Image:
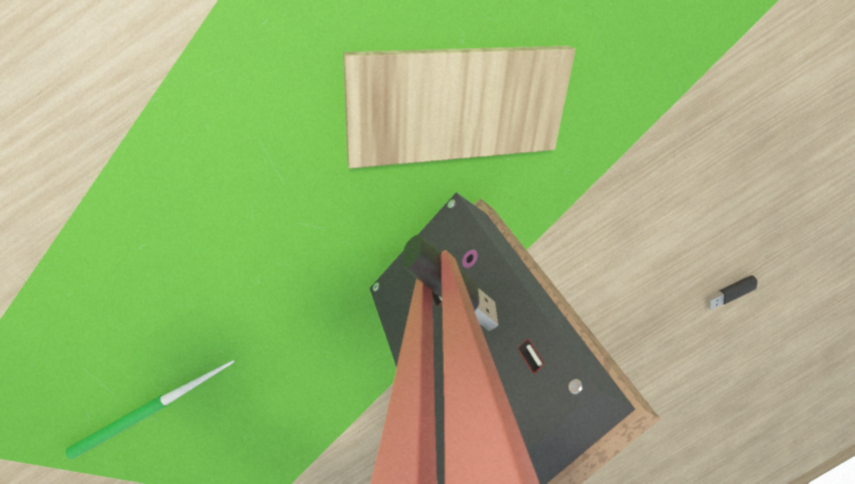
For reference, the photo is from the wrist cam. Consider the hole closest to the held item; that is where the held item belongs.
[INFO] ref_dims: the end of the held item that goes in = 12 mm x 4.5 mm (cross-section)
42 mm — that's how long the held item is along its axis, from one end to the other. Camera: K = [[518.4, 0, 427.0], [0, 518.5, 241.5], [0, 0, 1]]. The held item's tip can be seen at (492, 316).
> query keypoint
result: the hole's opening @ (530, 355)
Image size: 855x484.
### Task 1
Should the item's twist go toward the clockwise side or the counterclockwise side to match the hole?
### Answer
counterclockwise
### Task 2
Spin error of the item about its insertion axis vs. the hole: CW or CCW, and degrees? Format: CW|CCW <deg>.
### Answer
CW 14
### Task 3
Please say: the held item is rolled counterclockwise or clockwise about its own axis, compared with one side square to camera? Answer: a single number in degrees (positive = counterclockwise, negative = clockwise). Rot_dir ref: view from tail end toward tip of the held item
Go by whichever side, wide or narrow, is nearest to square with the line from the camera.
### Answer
-30
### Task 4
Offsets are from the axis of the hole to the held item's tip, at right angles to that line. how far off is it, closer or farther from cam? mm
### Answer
farther, 7.5 mm
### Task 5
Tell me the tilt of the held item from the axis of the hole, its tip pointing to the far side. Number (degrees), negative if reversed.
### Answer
-8
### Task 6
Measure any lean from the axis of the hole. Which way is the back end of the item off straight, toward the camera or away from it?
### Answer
Away from the camera, by 8°.
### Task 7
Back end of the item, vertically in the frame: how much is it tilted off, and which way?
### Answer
8°, up
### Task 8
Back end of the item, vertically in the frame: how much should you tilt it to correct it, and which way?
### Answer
8°, down
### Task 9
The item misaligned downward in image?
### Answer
No
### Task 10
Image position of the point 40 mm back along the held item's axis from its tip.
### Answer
(414, 253)
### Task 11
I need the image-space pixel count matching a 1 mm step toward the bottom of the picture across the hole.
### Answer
2.7
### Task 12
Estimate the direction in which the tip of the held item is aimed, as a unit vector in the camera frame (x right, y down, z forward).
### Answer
[0.68, 0.58, 0.45]
